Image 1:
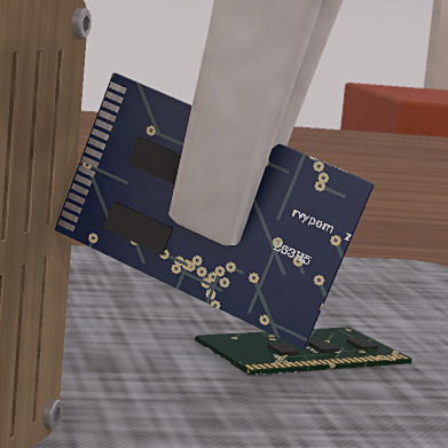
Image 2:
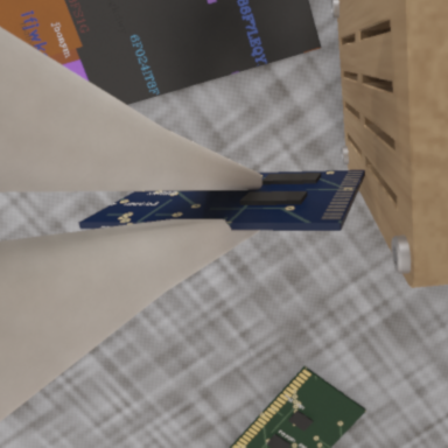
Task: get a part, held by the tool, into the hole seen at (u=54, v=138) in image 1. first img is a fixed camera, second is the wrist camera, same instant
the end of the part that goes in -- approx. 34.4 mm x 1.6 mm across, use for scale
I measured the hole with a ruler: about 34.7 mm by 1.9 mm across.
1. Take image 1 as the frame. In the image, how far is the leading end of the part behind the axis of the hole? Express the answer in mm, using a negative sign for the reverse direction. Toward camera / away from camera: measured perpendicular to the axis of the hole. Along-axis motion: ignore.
+4.3
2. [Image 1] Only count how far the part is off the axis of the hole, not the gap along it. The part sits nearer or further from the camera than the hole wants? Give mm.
Further, 4.3 mm.
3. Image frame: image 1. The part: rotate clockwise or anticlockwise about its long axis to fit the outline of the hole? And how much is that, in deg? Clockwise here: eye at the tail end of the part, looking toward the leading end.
anticlockwise, 2°
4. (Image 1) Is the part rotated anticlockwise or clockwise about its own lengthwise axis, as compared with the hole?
clockwise
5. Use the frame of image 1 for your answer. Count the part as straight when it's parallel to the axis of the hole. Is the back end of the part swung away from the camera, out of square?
Yes
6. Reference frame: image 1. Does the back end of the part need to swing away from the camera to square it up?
No
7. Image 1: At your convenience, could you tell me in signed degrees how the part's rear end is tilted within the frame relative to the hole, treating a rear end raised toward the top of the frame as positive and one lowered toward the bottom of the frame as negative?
-16°
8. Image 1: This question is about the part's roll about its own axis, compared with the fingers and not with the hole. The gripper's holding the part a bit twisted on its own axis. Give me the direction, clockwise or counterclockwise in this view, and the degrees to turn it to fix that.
Counterclockwise, 18°
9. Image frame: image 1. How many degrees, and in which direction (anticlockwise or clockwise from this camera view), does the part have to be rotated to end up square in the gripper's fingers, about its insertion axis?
18°, anticlockwise
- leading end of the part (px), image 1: (84, 151)
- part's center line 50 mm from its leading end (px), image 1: (311, 255)
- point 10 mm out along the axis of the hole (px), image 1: (101, 144)
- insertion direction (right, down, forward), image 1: [-0.93, -0.12, 0.34]
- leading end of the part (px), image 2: (355, 195)
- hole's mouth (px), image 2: (378, 178)
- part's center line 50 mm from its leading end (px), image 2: (148, 197)
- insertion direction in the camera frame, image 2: [1.00, -0.09, 0.04]
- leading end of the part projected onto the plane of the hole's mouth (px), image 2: (377, 193)
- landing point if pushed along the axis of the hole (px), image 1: (62, 149)
